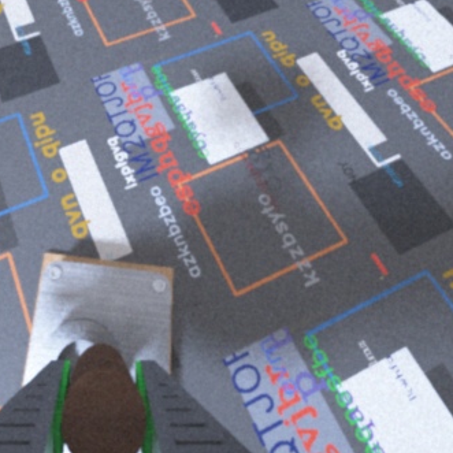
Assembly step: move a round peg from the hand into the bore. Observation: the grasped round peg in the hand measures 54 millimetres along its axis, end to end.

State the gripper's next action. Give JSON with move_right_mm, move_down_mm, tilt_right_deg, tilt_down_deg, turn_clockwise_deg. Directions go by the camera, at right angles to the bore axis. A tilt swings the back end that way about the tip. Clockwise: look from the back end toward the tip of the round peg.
{"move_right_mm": -7.7, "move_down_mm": 0.0, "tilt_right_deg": -1, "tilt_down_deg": 0, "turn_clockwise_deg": 0}
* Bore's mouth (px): (80, 370)
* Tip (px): (100, 374)
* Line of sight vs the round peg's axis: 9°
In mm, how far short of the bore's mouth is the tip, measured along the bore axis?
Hard to tell when looking along the axis: about 3 to 20 mm. A side view would settle it.
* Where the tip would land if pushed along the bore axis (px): (100, 370)
